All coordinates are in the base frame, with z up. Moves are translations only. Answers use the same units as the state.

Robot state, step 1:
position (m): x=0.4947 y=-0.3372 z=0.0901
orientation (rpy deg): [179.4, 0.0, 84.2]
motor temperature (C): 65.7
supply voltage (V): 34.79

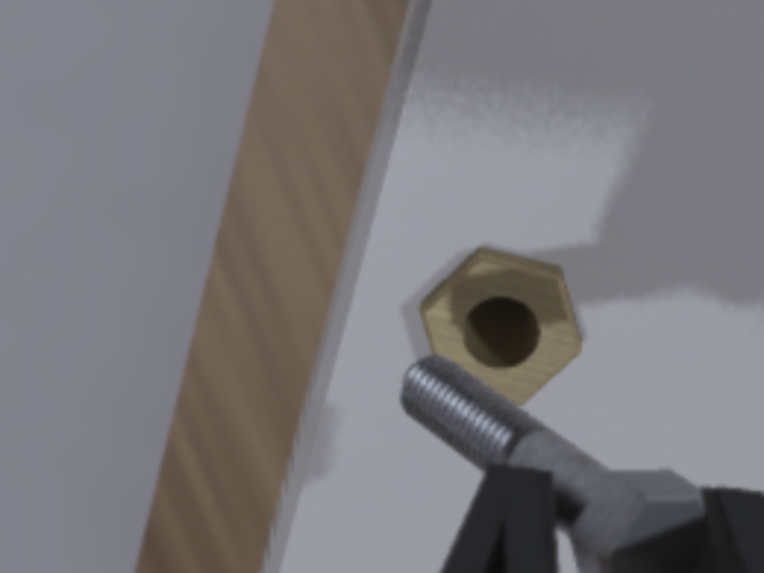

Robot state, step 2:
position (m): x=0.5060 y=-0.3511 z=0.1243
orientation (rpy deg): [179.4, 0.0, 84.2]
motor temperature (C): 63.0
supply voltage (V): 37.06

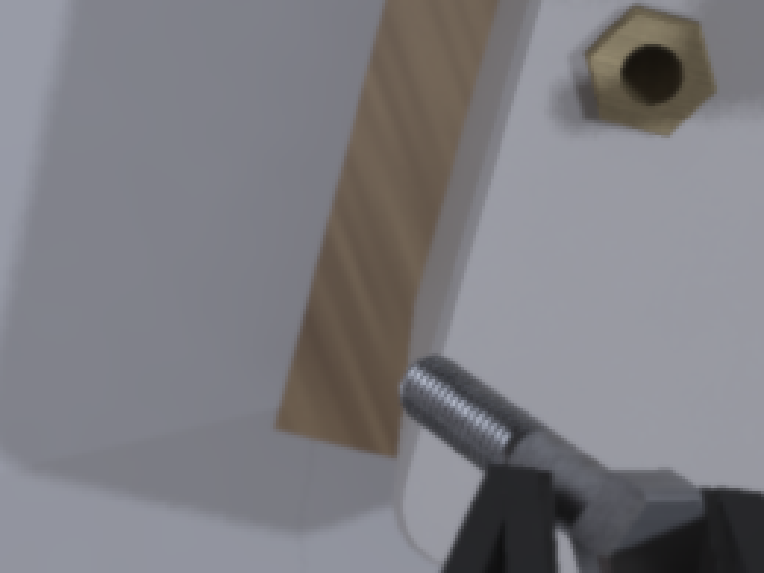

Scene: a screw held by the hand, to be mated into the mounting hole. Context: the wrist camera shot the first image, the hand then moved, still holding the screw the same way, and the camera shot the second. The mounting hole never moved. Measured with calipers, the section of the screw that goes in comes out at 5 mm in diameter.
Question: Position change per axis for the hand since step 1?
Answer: x=0.0113 y=-0.0139 z=0.0342
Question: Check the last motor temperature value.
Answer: 63.0 C
